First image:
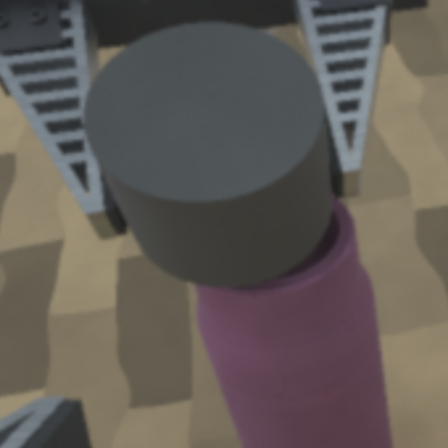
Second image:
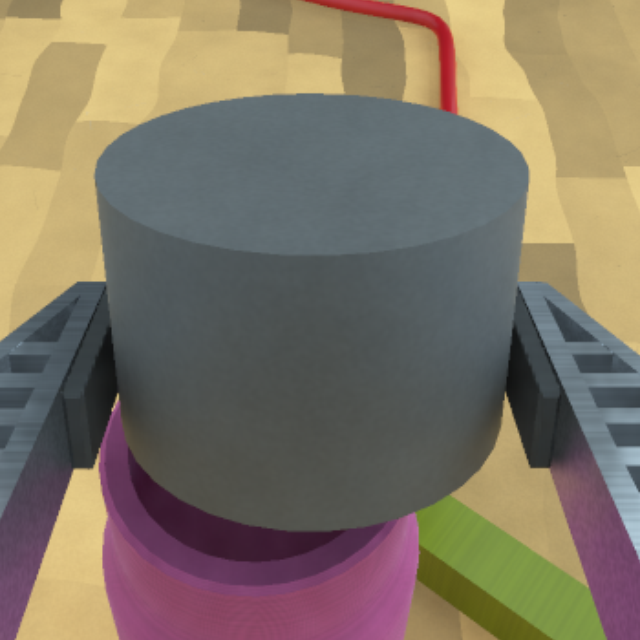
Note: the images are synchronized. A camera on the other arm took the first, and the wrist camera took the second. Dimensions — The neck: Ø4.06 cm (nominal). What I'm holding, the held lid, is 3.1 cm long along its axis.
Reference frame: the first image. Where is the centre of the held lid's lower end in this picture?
(232, 202)
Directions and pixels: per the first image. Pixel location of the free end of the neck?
(269, 233)
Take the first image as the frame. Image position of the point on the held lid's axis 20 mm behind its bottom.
(216, 143)
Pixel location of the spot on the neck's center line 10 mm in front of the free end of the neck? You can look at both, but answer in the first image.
(261, 199)
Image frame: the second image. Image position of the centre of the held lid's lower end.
(312, 394)
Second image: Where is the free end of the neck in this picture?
(259, 439)
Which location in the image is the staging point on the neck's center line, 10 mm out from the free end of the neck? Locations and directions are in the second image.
(258, 390)
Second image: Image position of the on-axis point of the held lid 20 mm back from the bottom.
(312, 247)
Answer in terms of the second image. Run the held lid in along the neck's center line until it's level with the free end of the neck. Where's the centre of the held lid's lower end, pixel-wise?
(310, 443)
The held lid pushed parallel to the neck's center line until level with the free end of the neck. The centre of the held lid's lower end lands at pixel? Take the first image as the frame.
(241, 236)
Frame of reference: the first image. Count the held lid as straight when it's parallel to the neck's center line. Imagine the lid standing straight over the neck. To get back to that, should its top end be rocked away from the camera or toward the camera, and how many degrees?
Away from the camera, 16 degrees.
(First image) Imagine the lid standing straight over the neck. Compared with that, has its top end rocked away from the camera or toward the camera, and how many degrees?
Toward the camera, 16 degrees.
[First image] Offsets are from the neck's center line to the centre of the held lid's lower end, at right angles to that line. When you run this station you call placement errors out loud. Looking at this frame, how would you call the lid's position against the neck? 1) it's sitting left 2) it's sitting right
1
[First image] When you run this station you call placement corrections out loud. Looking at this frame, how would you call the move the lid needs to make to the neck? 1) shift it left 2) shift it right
2
